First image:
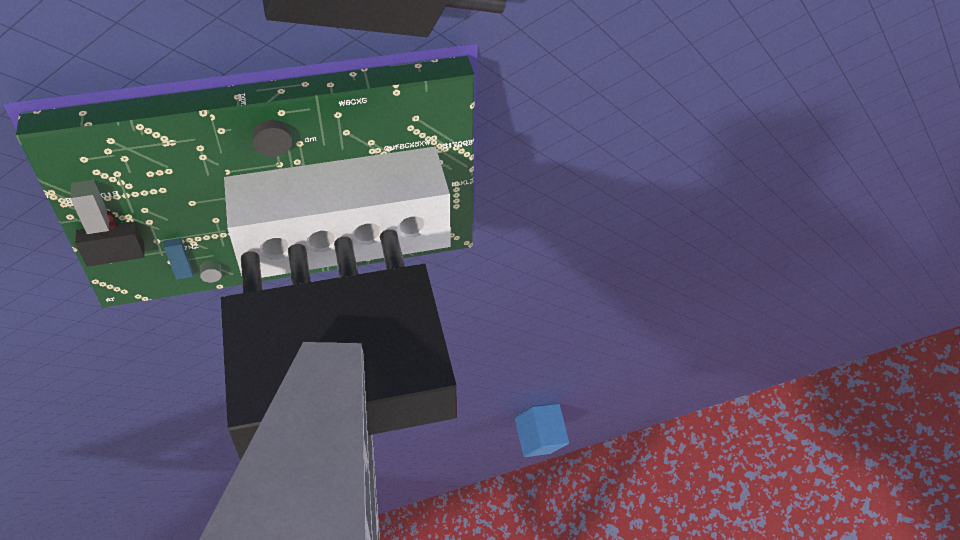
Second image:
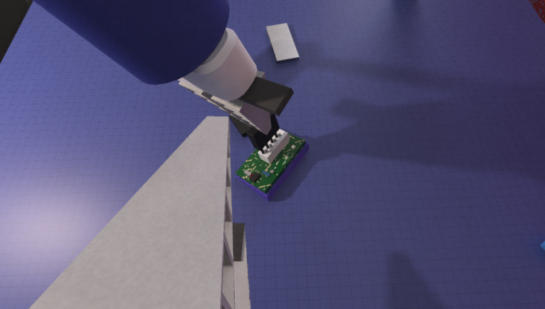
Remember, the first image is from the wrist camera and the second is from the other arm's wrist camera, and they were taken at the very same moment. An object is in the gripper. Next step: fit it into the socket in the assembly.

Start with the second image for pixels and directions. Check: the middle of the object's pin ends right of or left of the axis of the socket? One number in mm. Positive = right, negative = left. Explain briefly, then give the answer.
Leading end at (270, 144), socket at (273, 142)
Gap along the axis ≈ 1.2 mm
Pushed straight in, it lands at (270, 145)
Its miss has a component of 3.5 px left
Scale that way ≈ 0.92 px/mm
Offset = 3.5 / 0.92 = 3.8 mm
Final answer: -3.8

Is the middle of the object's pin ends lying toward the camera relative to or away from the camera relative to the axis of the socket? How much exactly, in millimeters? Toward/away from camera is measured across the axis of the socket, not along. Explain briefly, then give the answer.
The second image: leading end at (270, 144), socket at (273, 142)
The first image: leading end at (320, 246), socket at (344, 237)
Let g be the gap along the axis, d the offset away from the second image's camera, and s the offset to the right in the second image
s ≈ -3.8 mm
In the second image it looks -1.0 mm out along the axis: 0.64 g + 0.77 d + 0.01 s = -1.0
In the first image it looks 0.7 mm out along the axis: 0.73 g - 0.55 d + 0.39 s = 0.7
Solving: g = 1.3 mm, d = -2.3 mm
Final answer: toward, 2.3 mm

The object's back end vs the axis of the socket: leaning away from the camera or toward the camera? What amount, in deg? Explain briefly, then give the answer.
Leading end at (270, 144)
10 mm back along its center line: (267, 139)
If it were straight, that would be at (267, 139)
The difference has a component of 0.1 px away from the camera
At about 0.72 px/mm, that's 0.1 / 0.72 = 0.1 mm
Its back end leans asin(0.1 / 10) = 1° that way, so its leading end points toward the camera
Final answer: away, 1°

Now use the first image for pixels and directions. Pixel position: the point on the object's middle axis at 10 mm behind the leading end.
(326, 289)

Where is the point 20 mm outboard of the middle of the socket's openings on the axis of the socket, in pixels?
(361, 327)

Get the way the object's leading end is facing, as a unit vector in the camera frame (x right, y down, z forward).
[-0.23, -0.74, 0.64]

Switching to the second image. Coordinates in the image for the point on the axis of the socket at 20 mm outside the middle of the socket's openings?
(268, 130)

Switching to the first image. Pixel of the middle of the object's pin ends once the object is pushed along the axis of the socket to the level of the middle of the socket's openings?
(319, 241)
